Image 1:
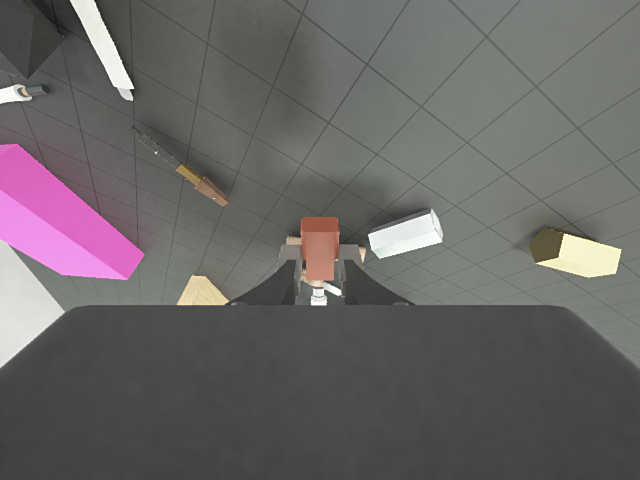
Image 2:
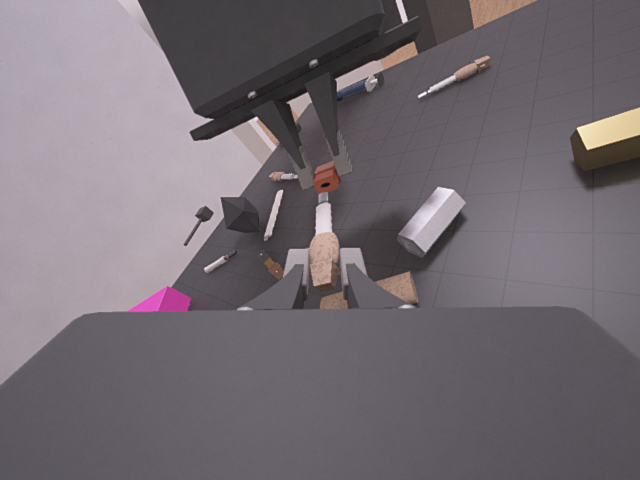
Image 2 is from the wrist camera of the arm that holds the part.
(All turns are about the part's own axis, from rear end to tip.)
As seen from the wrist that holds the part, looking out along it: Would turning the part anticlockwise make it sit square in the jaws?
No
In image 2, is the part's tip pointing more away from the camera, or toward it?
Away
